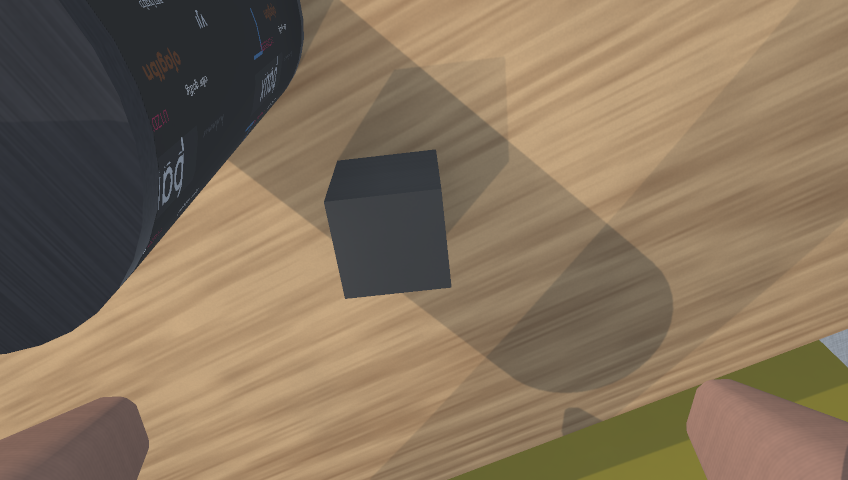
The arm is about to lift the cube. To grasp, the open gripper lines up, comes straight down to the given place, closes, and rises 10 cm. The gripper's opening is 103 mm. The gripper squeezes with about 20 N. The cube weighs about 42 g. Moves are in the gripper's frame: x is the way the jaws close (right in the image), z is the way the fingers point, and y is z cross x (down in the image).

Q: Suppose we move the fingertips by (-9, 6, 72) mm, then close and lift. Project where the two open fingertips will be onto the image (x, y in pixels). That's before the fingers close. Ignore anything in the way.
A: (218, 257) and (550, 249)

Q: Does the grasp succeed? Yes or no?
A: No
